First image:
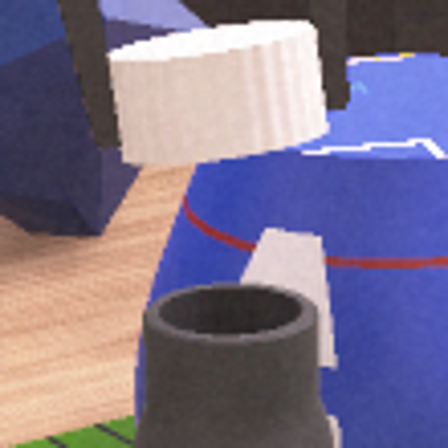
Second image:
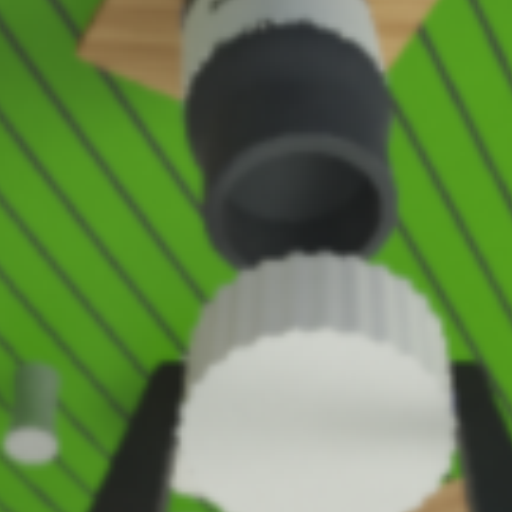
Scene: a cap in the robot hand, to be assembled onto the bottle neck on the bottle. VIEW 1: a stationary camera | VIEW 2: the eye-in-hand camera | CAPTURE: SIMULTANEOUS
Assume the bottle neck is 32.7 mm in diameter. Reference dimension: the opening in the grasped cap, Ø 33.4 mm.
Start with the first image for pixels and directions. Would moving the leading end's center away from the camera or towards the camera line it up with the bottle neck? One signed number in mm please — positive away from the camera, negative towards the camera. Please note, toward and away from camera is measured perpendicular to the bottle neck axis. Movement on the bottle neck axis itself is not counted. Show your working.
The first image: leading end at [224, 144], bottle neck at [230, 310]
The second image: leading end at [317, 360], bottle neck at [301, 216]
Let g be the gap along the axis, d the offset away from the first image's camera, and s the offset to the right in the first image
s ≈ -0.3 mm
In the first image it looks 29.8 mm out along the axis: 0.94 g + 0.33 d = 29.8
In the second image it looks 21.3 mm out along the axis: 0.64 g - 0.75 d + 0.18 s = 21.3
Solving: g = 32.1 mm, d = -1.1 mm
So: 1.1
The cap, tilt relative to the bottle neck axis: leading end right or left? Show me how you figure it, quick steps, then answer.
Leading end at [224, 144]
10 mm back along its center line: [217, 88]
If it were straight, that would be at [223, 89]
The difference has a component of 6.5 px left
At about 5.57 px/mm, that's 6.5 / 5.57 = 1.2 mm
Its back end leans asin(1.2 / 10) = 7° that way, so its leading end points right
So: right
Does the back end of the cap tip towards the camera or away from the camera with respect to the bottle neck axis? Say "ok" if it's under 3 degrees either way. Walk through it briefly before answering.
If it were straight, the cap would be seen about 73° from end-on
It's seen about 82° from end-on
Its back end leans 82 - 73 = 9° away from the camera, so its leading end points towards the camera
So: away
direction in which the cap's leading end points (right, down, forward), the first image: [0.14, 0.94, 0.32]
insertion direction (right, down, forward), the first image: [0.03, 0.89, 0.46]
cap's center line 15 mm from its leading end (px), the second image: [317, 424]
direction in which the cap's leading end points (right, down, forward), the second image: [0.00, -0.36, 0.93]
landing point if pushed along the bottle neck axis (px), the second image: [298, 221]
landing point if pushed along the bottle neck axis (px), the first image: [228, 312]
